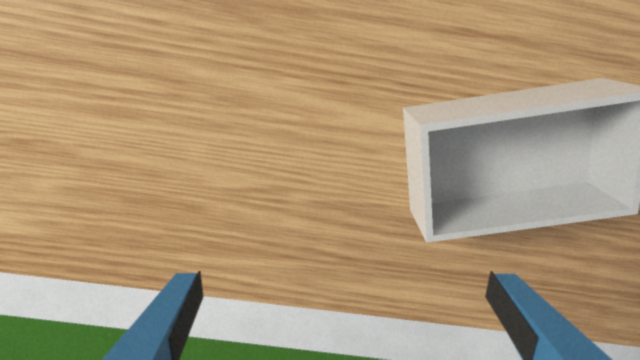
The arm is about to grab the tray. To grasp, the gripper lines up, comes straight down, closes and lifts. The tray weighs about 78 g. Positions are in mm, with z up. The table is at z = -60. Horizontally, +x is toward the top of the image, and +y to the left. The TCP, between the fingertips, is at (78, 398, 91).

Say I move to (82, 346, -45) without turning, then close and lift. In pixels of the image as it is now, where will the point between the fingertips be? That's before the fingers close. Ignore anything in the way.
(414, 139)

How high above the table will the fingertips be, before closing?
15 mm

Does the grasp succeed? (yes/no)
yes
